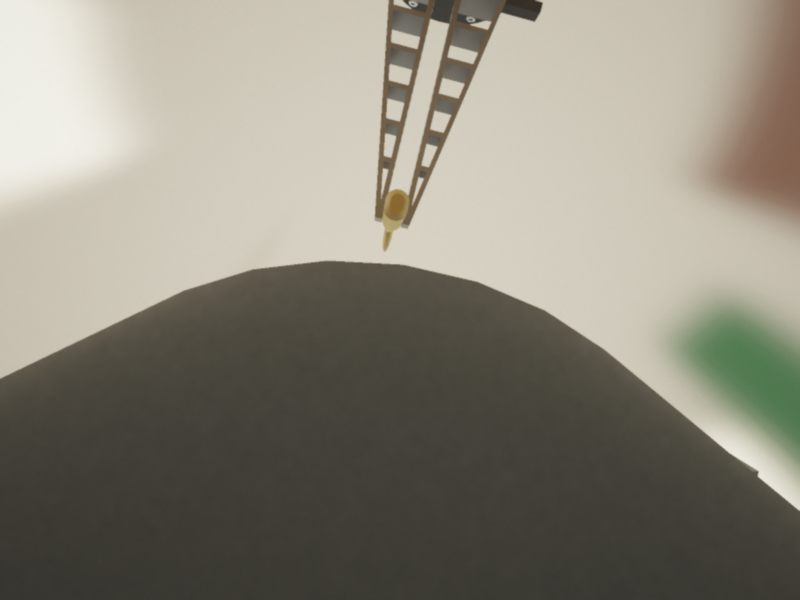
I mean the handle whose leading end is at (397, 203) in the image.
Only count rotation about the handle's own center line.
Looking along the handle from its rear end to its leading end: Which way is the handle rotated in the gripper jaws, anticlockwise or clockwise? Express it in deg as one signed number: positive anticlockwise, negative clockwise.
-2
